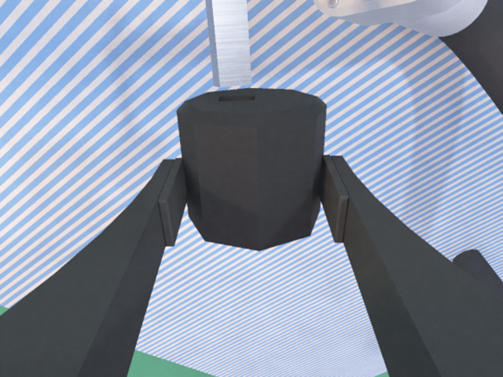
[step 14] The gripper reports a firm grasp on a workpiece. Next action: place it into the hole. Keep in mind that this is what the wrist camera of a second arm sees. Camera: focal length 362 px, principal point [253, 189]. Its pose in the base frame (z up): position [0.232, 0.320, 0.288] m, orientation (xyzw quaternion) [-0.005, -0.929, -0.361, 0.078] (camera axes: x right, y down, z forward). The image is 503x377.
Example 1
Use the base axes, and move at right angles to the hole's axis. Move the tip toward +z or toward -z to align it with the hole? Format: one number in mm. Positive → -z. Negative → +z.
1.4

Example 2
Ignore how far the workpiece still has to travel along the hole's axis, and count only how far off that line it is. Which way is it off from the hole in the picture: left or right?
Left

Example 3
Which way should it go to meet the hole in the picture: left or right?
Right

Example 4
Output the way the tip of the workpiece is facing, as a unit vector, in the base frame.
[-0.05, 0.92, 0.38]

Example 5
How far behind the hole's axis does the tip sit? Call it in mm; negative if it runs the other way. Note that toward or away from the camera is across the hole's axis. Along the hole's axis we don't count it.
-1.6

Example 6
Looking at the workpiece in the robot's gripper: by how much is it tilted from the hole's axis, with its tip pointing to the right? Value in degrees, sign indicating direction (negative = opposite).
2

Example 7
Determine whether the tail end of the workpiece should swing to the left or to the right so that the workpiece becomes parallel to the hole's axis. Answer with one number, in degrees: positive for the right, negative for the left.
2

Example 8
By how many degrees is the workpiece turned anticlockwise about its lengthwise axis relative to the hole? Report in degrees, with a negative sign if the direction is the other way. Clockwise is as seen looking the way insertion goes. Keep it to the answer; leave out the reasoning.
19
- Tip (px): [232, 85]
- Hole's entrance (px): [237, 98]
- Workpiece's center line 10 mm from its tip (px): [229, 46]
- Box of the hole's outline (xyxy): [218, 95, 255, 101]
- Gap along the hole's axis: 3.9 mm
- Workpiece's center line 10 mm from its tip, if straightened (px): [230, 46]
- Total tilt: 5°
